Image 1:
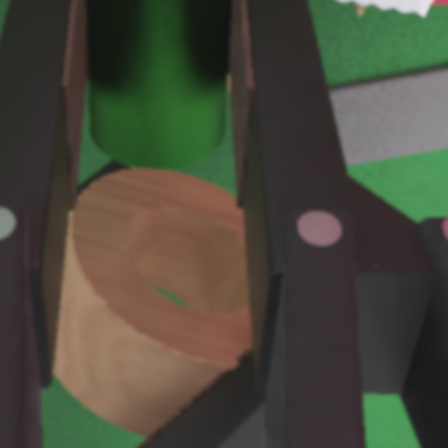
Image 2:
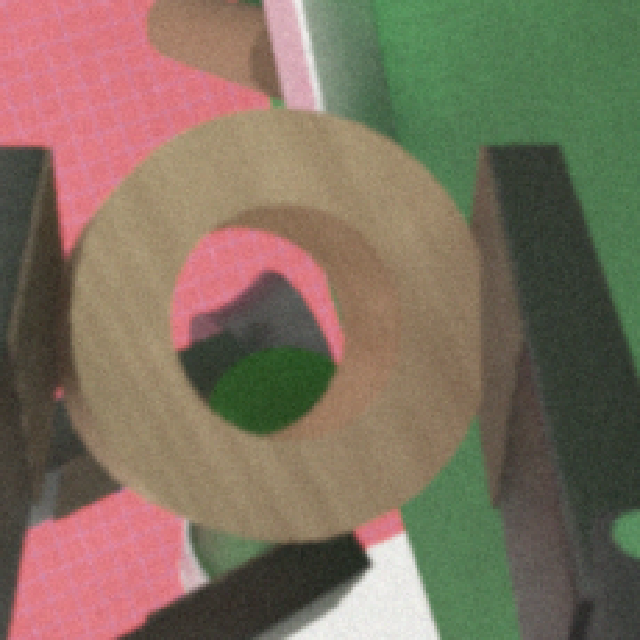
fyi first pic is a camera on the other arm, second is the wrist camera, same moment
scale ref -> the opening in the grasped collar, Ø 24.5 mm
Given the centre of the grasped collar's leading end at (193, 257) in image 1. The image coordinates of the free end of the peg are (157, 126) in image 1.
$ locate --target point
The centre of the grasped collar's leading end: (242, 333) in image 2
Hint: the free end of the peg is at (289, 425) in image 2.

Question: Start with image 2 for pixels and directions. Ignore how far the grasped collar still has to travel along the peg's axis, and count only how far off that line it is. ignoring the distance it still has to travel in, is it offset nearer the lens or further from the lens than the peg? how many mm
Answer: further from the lens, 1.5 mm
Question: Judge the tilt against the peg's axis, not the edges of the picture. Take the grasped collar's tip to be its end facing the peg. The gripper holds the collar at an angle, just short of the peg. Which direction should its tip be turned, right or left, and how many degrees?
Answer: Right, 14 degrees
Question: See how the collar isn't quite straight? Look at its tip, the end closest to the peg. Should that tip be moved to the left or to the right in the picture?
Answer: Right
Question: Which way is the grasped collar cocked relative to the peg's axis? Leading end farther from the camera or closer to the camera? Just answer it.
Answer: farther
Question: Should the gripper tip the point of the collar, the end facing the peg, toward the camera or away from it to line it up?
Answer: Toward the camera
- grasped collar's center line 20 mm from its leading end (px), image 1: (151, 332)
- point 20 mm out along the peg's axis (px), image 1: (156, 218)
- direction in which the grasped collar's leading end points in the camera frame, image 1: [0.36, -0.78, -0.51]
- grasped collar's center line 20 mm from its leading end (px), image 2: (287, 321)
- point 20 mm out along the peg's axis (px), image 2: (304, 372)
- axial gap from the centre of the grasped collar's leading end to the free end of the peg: 24.3 mm
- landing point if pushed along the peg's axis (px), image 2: (232, 402)
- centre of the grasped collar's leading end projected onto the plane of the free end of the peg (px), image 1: (197, 145)
